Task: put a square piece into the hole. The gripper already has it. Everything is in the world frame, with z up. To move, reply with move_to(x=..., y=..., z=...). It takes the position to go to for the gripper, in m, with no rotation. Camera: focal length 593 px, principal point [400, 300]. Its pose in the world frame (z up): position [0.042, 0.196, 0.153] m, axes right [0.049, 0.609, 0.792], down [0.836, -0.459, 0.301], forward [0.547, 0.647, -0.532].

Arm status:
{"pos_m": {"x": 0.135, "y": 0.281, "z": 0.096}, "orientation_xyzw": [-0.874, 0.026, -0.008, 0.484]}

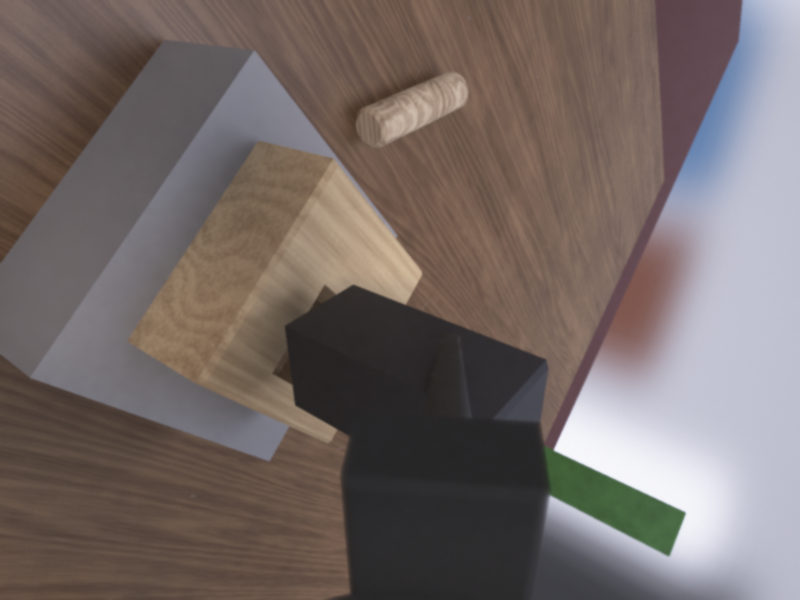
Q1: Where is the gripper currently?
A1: {"x": 0.135, "y": 0.281, "z": 0.096}
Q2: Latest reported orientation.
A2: [-0.874, 0.026, -0.008, 0.484]
